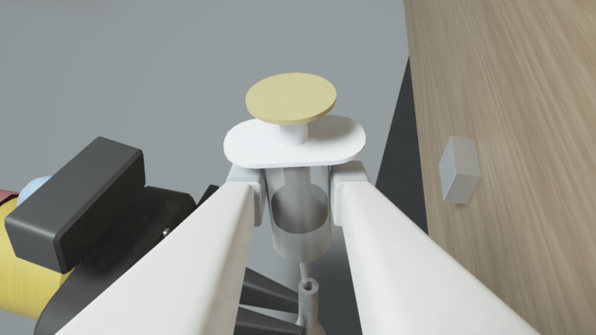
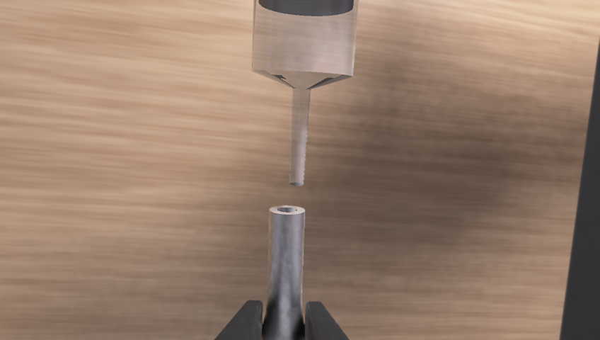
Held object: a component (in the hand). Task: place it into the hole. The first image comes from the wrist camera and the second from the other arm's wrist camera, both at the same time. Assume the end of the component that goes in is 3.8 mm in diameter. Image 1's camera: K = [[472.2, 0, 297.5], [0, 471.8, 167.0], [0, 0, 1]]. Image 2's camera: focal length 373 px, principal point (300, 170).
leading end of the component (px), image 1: (305, 279)
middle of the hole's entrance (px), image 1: (308, 285)
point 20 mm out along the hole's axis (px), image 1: (309, 253)
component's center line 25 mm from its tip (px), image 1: (302, 237)
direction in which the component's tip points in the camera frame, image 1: [0.06, 0.77, 0.64]
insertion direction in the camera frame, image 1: [0.00, 0.77, 0.64]
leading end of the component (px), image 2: (296, 184)
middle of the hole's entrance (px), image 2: (287, 209)
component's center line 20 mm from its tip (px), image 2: (301, 92)
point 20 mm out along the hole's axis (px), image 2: (290, 121)
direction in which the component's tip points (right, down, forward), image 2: [-0.05, 0.98, 0.20]
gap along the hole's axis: 6.1 mm
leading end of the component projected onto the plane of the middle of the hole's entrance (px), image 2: (295, 210)
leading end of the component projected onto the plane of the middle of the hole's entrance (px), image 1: (305, 289)
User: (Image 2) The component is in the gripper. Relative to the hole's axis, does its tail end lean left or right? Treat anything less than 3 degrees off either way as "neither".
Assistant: neither
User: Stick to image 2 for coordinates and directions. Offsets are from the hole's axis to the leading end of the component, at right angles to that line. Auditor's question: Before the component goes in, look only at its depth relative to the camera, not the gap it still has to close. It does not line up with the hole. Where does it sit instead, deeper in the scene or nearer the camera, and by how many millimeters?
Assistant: Nearer the camera, 0.8 mm
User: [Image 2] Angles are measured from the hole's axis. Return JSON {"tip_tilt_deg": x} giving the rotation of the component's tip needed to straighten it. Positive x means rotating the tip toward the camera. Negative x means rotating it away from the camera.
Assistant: {"tip_tilt_deg": 3}
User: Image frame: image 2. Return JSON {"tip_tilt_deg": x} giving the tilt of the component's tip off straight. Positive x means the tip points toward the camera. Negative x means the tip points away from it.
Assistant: {"tip_tilt_deg": -3}
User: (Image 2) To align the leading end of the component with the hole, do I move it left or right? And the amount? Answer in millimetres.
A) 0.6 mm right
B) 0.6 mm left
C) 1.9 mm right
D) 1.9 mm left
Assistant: D
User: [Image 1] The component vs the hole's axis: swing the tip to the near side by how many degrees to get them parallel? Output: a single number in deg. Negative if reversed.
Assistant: 0
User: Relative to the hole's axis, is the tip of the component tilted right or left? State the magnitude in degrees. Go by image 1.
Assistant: 3 degrees right
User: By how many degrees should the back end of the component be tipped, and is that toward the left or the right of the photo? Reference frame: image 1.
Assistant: 3°, toward the right.
